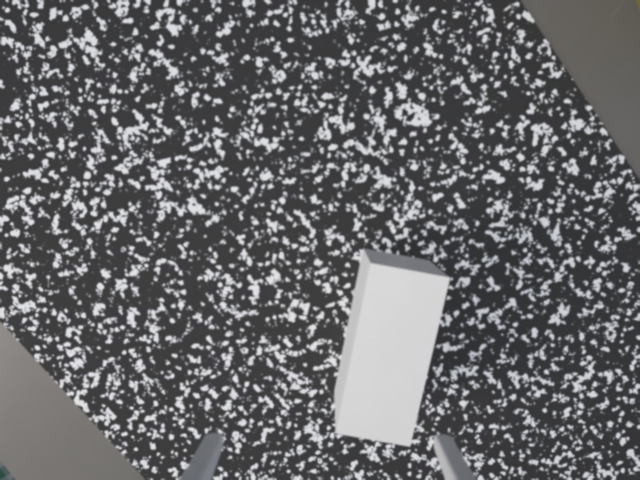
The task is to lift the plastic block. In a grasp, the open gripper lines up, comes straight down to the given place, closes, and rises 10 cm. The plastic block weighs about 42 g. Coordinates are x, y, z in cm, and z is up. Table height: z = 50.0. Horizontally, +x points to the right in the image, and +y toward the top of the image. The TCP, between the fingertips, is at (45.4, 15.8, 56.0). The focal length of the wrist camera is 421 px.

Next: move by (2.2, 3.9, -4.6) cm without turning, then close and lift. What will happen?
It's held firmly, and lifts cleanly.

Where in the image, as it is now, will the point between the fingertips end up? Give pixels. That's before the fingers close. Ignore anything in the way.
(389, 264)
